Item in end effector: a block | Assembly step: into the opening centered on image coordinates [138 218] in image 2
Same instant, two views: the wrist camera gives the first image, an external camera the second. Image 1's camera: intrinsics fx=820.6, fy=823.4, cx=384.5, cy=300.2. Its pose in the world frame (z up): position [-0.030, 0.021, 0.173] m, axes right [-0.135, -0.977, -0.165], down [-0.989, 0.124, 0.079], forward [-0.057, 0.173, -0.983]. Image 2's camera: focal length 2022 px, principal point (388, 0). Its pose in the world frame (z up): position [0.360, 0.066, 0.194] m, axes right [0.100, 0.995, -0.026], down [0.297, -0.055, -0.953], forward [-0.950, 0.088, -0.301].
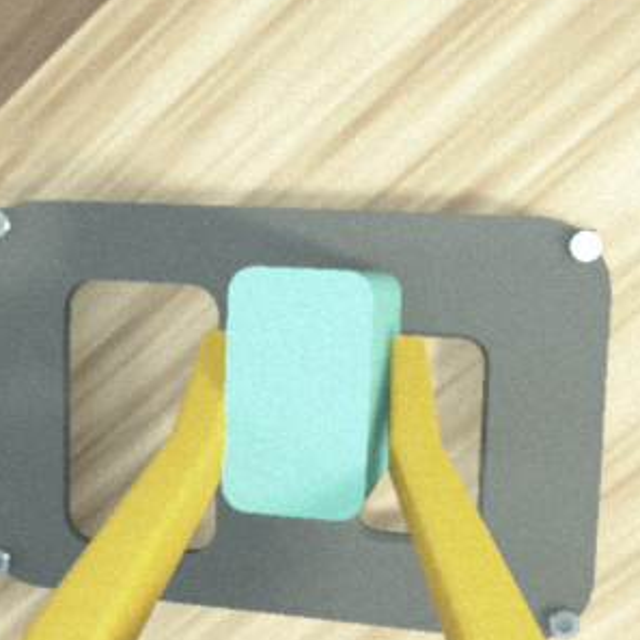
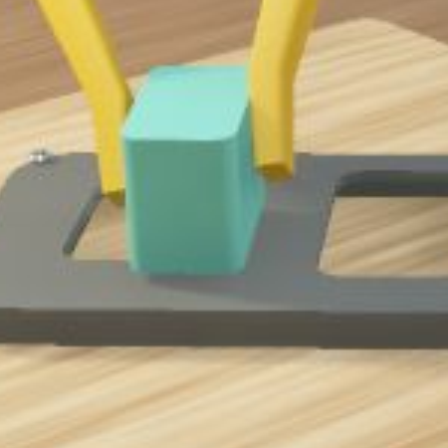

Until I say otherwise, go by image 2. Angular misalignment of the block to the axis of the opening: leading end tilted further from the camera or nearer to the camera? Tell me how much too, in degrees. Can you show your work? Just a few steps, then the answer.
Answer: Leading end at (199, 230)
30 mm back along its center line: (191, 105)
If it were straight, that would be at (192, 103)
The difference has a component of 2.0 px nearer to the camera
At about 1.6 px/mm, that's 2.0 / 1.6 = 1.2 mm
Its rear end leans asin(1.2 / 30) = 2° that way, so its leading end points further from the camera
Answer: Further, 2 degrees

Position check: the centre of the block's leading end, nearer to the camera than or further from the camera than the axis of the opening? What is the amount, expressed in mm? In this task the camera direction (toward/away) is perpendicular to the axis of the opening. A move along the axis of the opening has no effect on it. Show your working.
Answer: Image 2: leading end at (199, 230), opening at (138, 218)
Image 1: leading end at (337, 370), opening at (417, 439)
Let g be the gap along the axis, d the offset away from image 2's camera, and s the offset to the right in image 2
s ≈ 13.4 mm
In image 2 it looks -3.7 mm out along the axis: 0.92 g + 0.4 d - 0.01 s = -3.7
In image 1 it looks -4.5 mm out along the axis: 0.27 g + 0.78 d + 0.56 s = -4.5
Solving: g = 3.3 mm, d = -16.5 mm
Answer: Nearer, 16.5 mm
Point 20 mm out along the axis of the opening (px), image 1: (404, 466)
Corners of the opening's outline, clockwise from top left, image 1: (360, 334), (484, 341), (475, 544), (354, 532)
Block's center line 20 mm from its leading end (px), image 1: (312, 384)
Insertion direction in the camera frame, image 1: [0.16, -0.08, 0.98]
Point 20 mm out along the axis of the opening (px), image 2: (133, 137)
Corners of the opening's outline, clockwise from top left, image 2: (103, 183), (208, 183), (177, 258), (63, 257)
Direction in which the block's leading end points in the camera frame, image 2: [0.03, 0.94, 0.34]
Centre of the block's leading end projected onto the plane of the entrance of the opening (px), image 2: (200, 244)
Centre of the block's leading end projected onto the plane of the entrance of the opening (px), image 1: (341, 368)

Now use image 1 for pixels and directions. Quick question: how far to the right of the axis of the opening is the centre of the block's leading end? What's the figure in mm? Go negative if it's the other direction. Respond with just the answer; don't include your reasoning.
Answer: -16.0

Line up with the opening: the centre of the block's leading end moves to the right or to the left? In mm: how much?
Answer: Right, 16.0 mm
